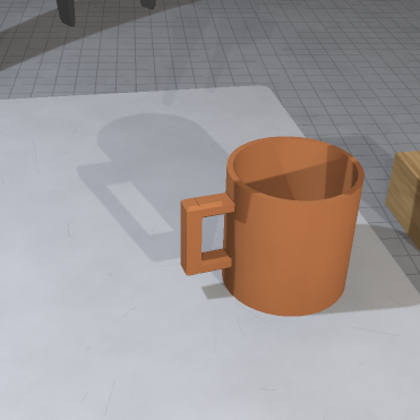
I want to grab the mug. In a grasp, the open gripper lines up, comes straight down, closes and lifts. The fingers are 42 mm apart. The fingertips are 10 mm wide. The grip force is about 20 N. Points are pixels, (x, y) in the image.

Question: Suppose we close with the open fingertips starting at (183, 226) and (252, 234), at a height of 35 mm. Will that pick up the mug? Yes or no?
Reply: Yes
